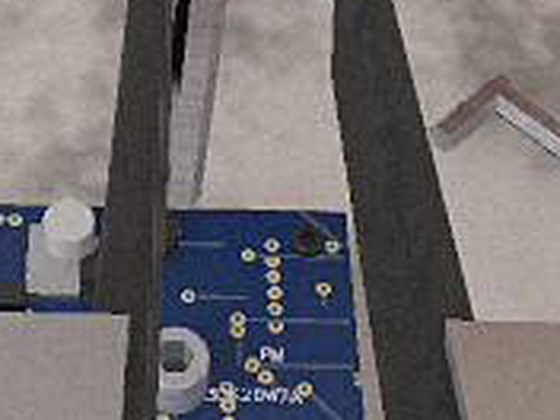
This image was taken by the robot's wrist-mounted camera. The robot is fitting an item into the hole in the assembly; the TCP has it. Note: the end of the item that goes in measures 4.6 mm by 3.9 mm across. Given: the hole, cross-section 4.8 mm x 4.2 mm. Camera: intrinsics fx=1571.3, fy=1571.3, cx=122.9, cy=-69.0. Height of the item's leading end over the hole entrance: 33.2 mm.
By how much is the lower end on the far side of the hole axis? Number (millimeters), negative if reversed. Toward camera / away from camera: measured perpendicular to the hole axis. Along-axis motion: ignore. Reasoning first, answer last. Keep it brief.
Lower end at [178, 194], hole at [174, 355]
Gap along the axis ≈ 33.2 mm
Pushed straight in, it lands at [171, 359]
Its miss has a component of 3.9 px closer to the camera
Scale that way ≈ 7.66 px/mm
Offset = 3.9 / 7.66 = 0.5 mm
=> -0.5

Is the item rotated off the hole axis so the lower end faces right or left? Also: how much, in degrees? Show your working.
Lower end at [178, 194]
20 mm back along its center line: [193, 70]
If it were straight, that would be at [184, 70]
The difference has a component of 9.2 px right
At about 10.7 px/mm, that's 9.2 / 10.7 = 0.9 mm
Its top leans asin(0.9 / 20) = 3° that way, so its lower end points left
=> 3 degrees left
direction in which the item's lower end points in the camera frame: [-0.04, 0.70, 0.71]
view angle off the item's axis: 35 degrees
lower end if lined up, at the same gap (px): [182, 191]
